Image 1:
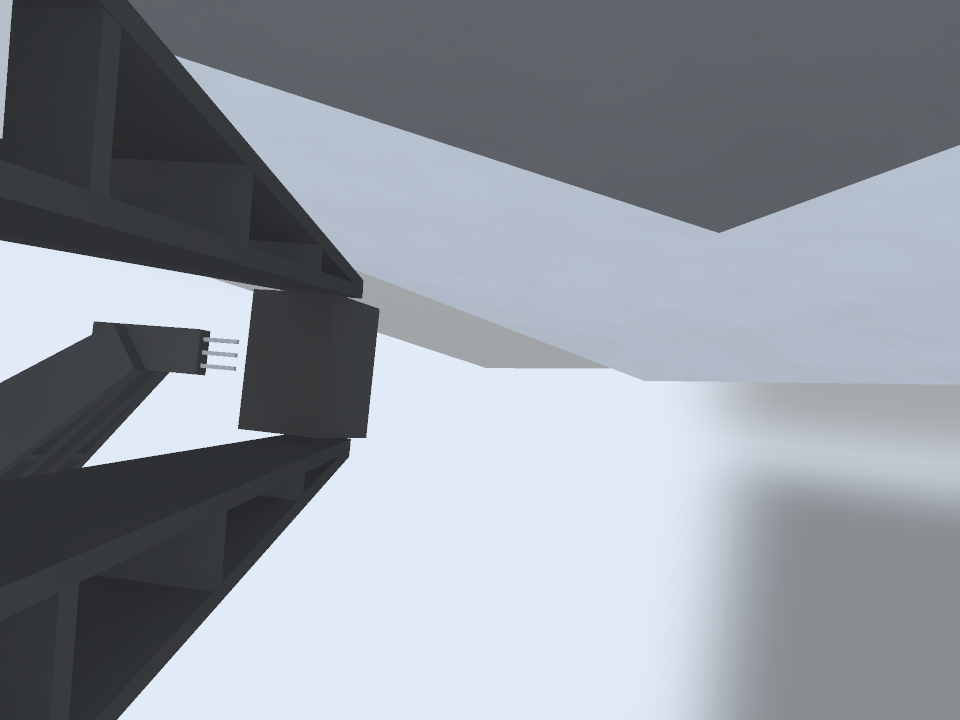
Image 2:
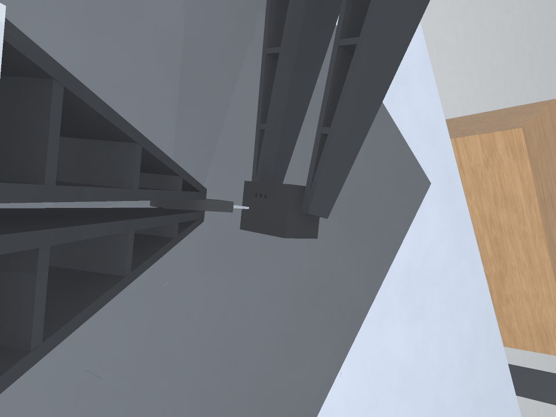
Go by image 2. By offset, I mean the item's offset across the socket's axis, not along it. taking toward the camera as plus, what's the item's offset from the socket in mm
+1.5 mm
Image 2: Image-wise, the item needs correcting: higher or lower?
Higher
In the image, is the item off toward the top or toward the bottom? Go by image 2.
Bottom
